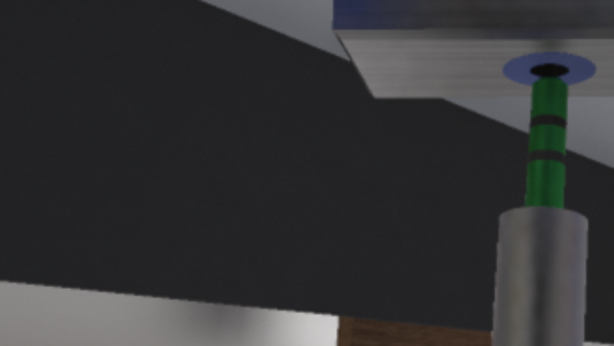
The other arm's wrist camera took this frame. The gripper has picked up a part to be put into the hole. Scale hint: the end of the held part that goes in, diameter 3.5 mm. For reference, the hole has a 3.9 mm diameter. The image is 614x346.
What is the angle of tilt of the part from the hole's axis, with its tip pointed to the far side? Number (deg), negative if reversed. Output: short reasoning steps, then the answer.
If it were straight, the part would be seen about 70° from end-on
It's seen about 63° from end-on
Its rear end leans 70 - 63 = 7° to the near side, so its tip points to the far side
Final answer: 7
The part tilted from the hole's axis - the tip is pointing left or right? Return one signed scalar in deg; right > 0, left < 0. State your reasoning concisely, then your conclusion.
Tip at (550, 81)
20 mm back along its center line: (540, 284)
If it were straight, that would be at (550, 288)
The difference has a component of 10.2 px left
At about 10.96 px/mm, that's 10.2 / 10.96 = 0.9 mm
Its rear end leans asin(0.9 / 20) = 3° that way, so its tip points right
Final answer: 3
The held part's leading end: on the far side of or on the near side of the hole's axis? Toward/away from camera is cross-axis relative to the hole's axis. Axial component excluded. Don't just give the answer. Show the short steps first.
Tip at (550, 81), hole at (549, 70)
Gap along the axis ≈ 1.8 mm
Pushed straight in, it lands at (550, 63)
Its miss has a component of 6.5 px to the near side
Scale that way ≈ 3.77 px/mm
Offset = 6.5 / 3.77 = 1.7 mm
Final answer: Near side
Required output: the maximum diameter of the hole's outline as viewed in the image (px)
40
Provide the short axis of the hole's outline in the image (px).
14
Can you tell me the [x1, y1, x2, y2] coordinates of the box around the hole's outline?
[529, 62, 569, 77]
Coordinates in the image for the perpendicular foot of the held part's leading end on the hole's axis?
(549, 88)
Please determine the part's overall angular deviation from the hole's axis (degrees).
7
